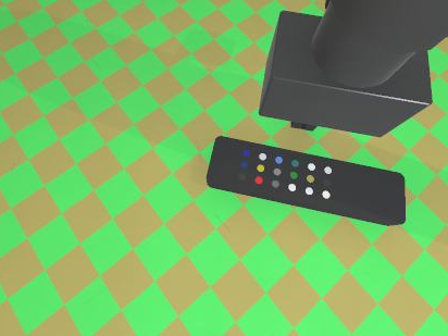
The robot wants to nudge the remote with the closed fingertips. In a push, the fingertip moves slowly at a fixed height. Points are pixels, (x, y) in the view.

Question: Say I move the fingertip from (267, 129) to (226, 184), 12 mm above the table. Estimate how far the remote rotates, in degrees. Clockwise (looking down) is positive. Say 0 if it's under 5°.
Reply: -26
